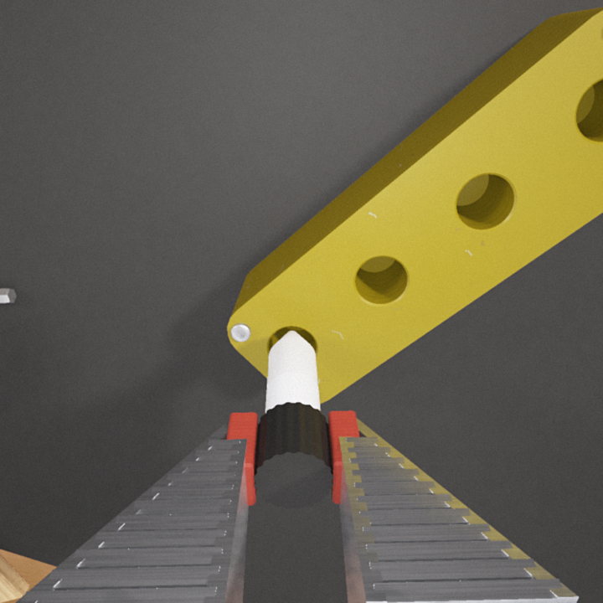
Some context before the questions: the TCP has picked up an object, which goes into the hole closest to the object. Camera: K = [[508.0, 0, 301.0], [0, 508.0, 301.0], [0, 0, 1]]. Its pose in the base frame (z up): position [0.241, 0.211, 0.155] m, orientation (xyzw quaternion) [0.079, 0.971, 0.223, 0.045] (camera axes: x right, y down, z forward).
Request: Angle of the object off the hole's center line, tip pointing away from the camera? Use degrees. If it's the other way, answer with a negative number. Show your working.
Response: If it were straight, the object would be seen about 30° from end-on
It's seen about 32° from end-on
Its rear end leans 32 - 30 = 2° further from the camera, so its tip points nearer to the camera
=> -2

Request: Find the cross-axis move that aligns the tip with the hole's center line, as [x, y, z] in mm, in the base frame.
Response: [0.9, 5.1, 0.0]

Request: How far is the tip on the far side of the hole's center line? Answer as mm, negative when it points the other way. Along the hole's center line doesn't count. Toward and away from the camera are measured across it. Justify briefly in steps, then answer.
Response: Tip at x=291, y=335, hole at x=292, y=348
Gap along the axis ≈ 1.3 mm
Pushed straight in, it lands at x=292, y=333
Its miss has a component of 15.5 px nearer to the camera
Scale that way ≈ 3.02 px/mm
Offset = 15.5 / 3.02 = 5.1 mm
=> -5.1

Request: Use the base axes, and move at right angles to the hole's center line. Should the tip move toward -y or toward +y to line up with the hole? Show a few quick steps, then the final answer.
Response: Move to the right ≈ 0.6 mm, along [-0.96, 0.29, 0.00]
Move further from the camera ≈ 5.1 mm, along [0.29, 0.96, 0.00]
y: 0.6 × 0.29 + 5.1 × 0.96 = 5.1 mm
=> +y

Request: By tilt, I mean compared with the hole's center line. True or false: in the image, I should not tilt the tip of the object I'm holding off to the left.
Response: True

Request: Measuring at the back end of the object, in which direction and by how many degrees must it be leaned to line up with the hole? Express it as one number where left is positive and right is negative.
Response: +5°

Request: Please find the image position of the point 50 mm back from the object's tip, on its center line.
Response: x=293, y=472

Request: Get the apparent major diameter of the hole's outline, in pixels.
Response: 48 px

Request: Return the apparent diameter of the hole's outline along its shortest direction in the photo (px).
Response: 41 px

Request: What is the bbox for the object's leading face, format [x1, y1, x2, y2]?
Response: [286, 330, 297, 339]

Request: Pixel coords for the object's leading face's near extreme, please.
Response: x=292, y=330

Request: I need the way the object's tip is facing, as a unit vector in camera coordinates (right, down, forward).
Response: [-0.02, -0.47, 0.88]

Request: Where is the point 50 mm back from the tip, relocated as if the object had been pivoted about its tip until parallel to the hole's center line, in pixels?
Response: x=273, y=465
